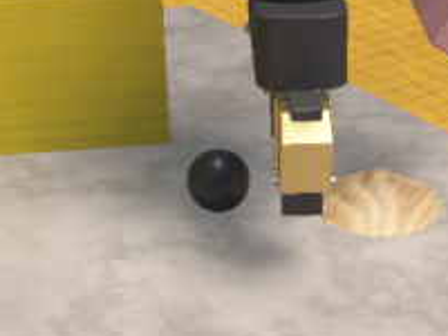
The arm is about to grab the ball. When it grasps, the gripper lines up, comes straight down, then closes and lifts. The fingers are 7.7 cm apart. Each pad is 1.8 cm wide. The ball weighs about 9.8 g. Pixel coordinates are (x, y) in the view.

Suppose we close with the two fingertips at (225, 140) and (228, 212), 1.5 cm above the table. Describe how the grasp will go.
It's held firmly, and lifts cleanly.
